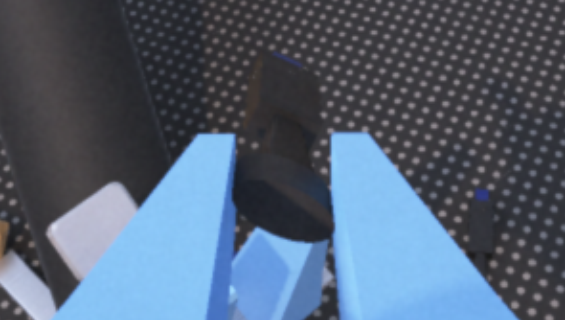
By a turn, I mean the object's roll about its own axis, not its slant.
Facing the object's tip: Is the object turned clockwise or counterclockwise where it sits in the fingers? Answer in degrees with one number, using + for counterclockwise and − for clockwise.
25
